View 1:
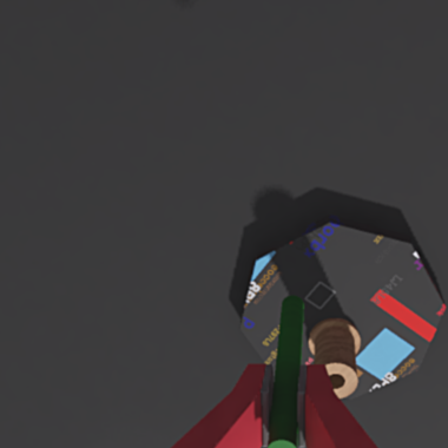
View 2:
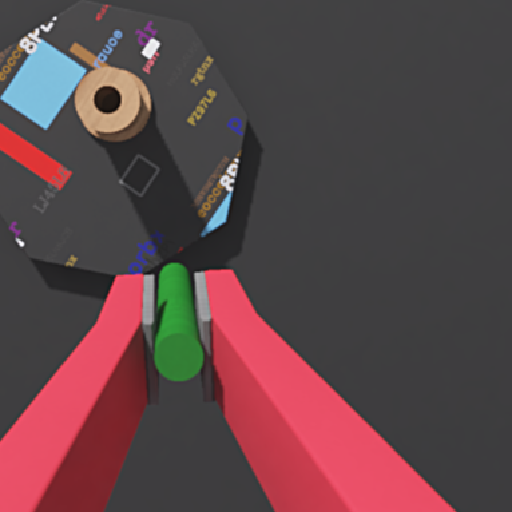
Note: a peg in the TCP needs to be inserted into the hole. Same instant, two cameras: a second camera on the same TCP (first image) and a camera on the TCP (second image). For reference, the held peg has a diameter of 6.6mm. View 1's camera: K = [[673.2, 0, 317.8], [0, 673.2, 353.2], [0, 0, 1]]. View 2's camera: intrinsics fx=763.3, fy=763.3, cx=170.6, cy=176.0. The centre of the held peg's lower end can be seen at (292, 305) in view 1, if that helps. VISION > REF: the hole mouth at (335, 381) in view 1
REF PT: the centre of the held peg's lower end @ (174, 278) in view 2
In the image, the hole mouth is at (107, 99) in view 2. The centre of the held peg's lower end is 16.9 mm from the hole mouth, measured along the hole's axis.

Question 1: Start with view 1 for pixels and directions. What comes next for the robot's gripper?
Shift the peg 14 mm to the right and 41 mm away from the viewer. Then slide it straight in.
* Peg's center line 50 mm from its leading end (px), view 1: (284, 413)
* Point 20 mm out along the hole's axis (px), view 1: (336, 418)
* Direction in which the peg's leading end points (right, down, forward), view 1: [0.01, -0.57, 0.82]
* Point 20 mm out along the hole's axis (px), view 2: (100, 93)
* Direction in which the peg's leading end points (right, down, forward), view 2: [0.00, -0.04, 1.00]
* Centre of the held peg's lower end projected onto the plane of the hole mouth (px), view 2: (173, 266)
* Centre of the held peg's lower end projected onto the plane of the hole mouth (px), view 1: (294, 278)
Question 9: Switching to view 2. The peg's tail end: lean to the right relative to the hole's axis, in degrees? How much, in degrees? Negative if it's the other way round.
0
